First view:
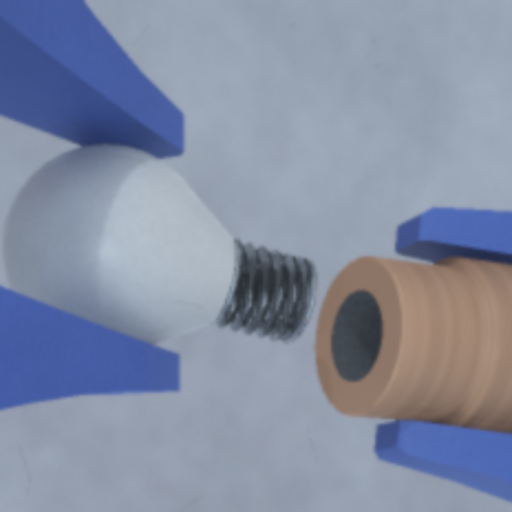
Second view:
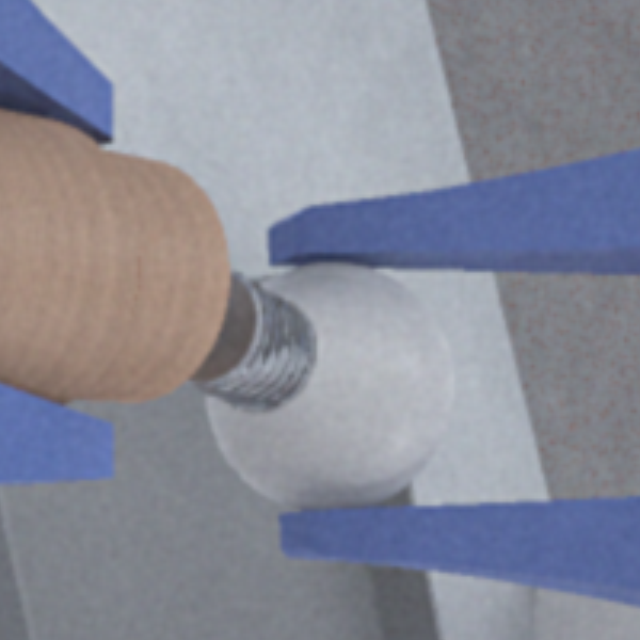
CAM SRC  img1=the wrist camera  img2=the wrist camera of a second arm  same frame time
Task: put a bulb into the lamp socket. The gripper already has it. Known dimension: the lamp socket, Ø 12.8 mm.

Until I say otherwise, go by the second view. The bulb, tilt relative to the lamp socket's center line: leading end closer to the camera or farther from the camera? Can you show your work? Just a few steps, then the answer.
Leading end at (207, 326)
30 mm back along its center line: (339, 394)
If it were straight, that would be at (376, 343)
The difference has a component of 26.1 px farther from the camera
At about 7.74 px/mm, that's 26.1 / 7.74 = 3.4 mm
Its rear end leans asin(3.4 / 30) = 7° that way, so its leading end points closer to the camera
Answer: closer
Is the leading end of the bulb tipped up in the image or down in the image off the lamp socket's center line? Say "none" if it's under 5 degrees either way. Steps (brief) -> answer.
Leading end at (207, 326)
30 mm back along its center line: (339, 394)
If it were straight, that would be at (376, 343)
The difference has a component of 54.6 px down in the image
At about 9.4 px/mm, that's 54.6 / 9.4 = 5.8 mm
Its rear end leans asin(5.8 / 30) = 11° that way, so its leading end points up in the image
Answer: up
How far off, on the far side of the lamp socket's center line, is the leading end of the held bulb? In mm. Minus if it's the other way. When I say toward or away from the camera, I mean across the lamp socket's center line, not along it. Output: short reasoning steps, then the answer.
The second view: leading end at (207, 326), lamp socket at (136, 282)
The first view: leading end at (300, 302), lamp socket at (356, 336)
Let g be the gap along the axis, d the offset away from the second view's camera, and s the offset downward in the second view
s ≈ 3.4 mm
In the second view it looks 7.2 mm out along the axis: 0.64 g - 0.77 d + 0.01 s = 7.2
In the first view it looks 8.0 mm out along the axis: 0.84 g + 0.51 d + 0.21 s = 8.0
Solving: g = 9.5 mm, d = -1.4 mm
Answer: -1.4
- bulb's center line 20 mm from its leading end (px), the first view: (161, 265)
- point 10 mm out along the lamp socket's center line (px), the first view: (294, 329)
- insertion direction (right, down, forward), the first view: [0.89, 0.03, 0.45]
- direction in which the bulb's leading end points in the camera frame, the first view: [0.93, 0.19, 0.30]
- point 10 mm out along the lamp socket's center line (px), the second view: (202, 290)
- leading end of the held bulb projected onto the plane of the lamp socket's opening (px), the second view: (144, 320)
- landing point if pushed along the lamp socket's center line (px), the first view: (359, 309)
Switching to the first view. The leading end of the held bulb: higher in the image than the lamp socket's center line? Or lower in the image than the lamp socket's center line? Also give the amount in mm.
3.6 mm higher
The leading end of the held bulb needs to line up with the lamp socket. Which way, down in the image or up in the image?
down
